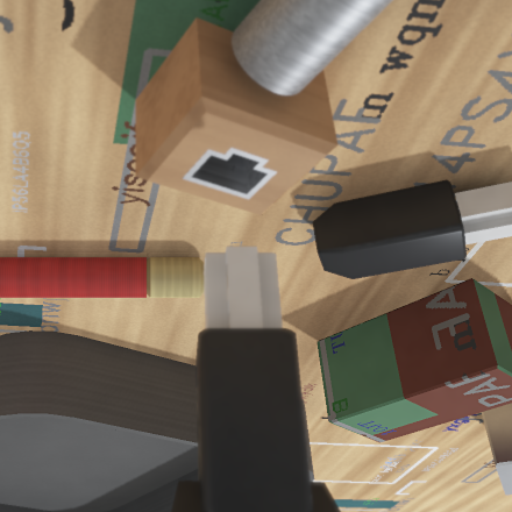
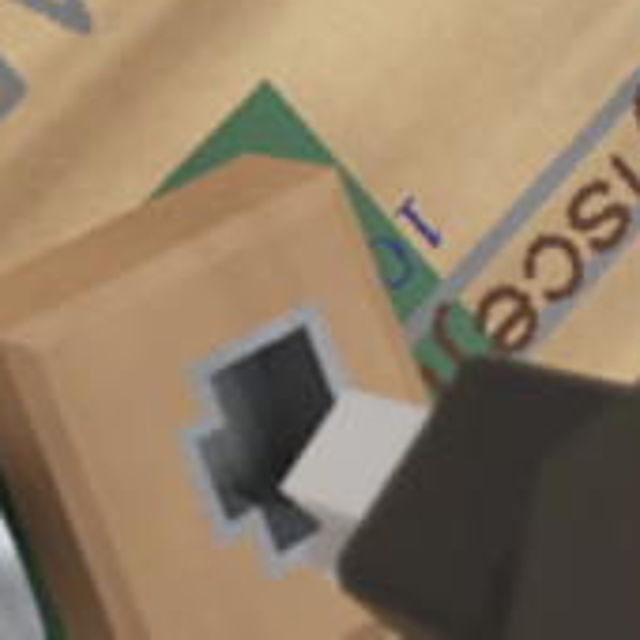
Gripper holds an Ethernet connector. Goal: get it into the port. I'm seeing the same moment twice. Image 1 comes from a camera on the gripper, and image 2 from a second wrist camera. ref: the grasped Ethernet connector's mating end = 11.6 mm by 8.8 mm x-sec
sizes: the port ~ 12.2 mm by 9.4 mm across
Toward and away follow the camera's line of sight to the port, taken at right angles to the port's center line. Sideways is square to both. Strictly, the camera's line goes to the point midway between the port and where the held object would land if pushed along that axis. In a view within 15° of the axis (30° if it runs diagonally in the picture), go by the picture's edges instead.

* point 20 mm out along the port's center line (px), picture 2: (404, 489)
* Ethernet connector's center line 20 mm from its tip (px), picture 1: (245, 375)
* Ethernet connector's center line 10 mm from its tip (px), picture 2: (460, 524)
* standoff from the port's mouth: 19.0 mm

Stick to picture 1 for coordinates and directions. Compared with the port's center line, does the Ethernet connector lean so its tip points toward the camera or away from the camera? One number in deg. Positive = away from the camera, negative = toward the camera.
-2

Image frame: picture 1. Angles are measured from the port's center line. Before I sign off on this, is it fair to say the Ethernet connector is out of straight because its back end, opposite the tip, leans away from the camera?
Yes
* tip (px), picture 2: (386, 497)

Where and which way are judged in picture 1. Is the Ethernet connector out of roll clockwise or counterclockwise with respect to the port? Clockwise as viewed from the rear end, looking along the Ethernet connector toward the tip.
counterclockwise

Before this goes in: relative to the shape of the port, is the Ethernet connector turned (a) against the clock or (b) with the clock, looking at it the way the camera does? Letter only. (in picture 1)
a
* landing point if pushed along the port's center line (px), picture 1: (231, 172)
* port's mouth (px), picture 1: (229, 175)
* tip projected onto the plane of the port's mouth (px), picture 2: (280, 447)
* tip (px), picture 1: (239, 261)
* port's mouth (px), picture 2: (291, 438)

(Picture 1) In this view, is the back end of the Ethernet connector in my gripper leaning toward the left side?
Yes

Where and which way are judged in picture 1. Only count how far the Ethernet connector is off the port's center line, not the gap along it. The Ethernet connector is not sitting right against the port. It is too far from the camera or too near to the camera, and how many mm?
Too near to the camera, by 0.8 mm.

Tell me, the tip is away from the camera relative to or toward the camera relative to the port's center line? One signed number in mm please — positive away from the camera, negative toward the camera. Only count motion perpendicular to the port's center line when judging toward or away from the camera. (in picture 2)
-0.4

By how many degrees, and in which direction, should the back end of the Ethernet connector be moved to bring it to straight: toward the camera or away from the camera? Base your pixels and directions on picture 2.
2°, toward the camera
